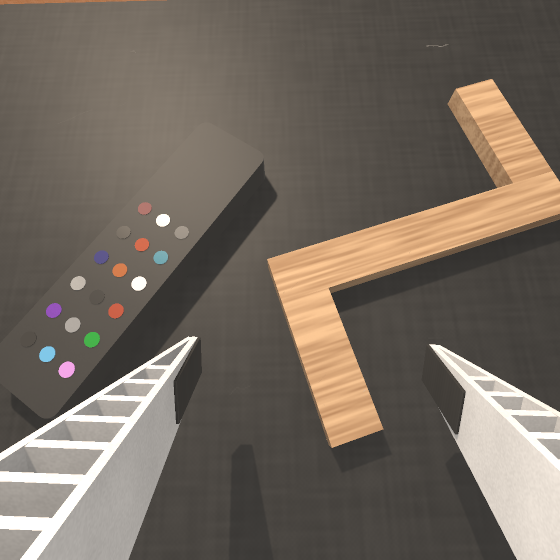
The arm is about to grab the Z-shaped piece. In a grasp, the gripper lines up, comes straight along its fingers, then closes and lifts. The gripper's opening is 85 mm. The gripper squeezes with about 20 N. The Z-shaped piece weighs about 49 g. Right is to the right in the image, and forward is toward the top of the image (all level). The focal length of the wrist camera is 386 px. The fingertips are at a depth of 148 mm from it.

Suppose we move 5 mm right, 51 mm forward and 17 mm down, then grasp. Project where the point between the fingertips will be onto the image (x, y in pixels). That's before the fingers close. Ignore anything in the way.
(316, 252)

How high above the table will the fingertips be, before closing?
23 mm

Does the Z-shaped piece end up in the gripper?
No
